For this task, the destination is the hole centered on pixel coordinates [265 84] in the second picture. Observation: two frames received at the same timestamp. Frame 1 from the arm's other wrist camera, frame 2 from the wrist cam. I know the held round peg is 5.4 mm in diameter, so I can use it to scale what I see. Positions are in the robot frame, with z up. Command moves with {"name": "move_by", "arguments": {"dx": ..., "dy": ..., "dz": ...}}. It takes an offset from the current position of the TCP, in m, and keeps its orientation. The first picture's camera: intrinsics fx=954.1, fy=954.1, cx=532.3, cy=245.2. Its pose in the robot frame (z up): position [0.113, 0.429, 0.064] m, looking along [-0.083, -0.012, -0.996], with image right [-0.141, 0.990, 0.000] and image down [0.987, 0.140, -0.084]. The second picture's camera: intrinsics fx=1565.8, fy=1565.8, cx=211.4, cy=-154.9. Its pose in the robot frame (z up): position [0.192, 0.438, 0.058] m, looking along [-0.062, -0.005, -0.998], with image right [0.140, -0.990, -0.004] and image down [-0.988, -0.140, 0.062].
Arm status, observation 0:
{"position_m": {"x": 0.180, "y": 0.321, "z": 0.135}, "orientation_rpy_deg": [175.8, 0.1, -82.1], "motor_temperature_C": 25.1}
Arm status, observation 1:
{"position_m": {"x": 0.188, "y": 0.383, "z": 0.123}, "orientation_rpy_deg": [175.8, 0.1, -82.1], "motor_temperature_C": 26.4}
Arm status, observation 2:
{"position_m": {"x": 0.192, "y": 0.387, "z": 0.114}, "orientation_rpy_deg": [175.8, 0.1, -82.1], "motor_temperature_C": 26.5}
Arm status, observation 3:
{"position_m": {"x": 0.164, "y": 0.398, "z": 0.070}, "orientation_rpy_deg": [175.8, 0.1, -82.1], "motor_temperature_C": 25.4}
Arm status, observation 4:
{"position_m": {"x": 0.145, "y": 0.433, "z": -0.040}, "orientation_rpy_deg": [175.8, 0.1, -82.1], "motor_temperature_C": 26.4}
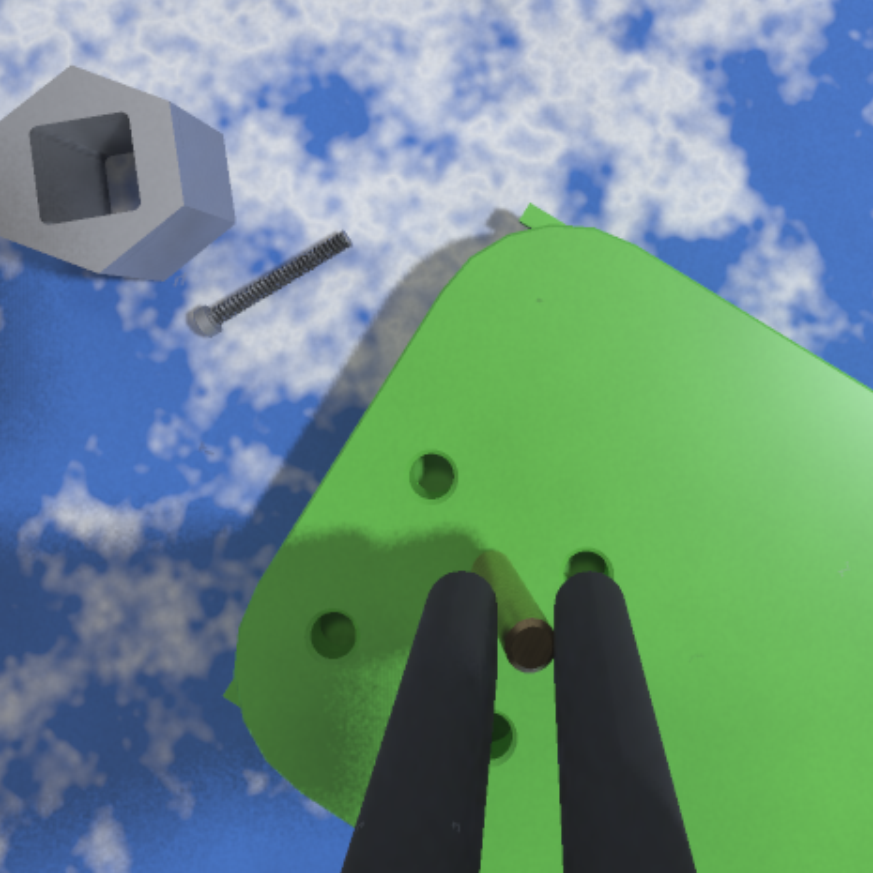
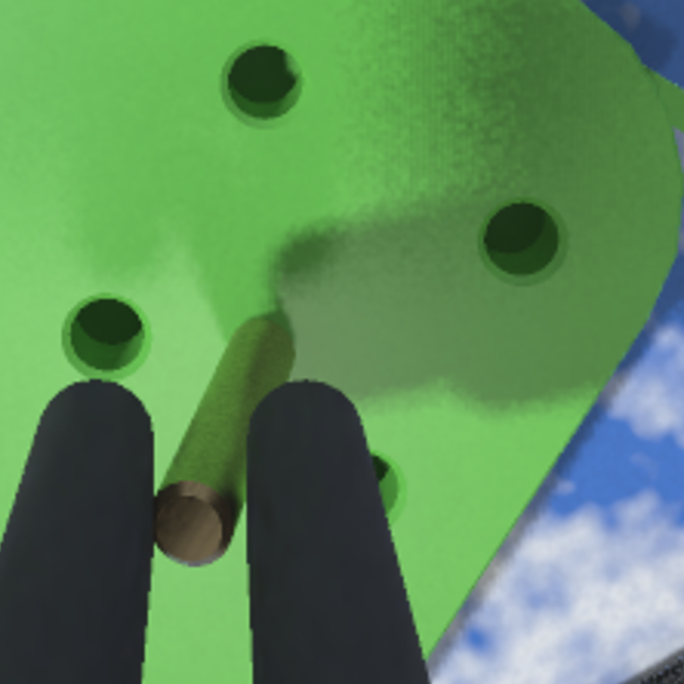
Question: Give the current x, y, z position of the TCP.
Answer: {"x": 0.145, "y": 0.433, "z": -0.040}

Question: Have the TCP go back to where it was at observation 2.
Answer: {"name": "move_by", "arguments": {"dx": 0.047, "dy": -0.046, "dz": 0.154}}
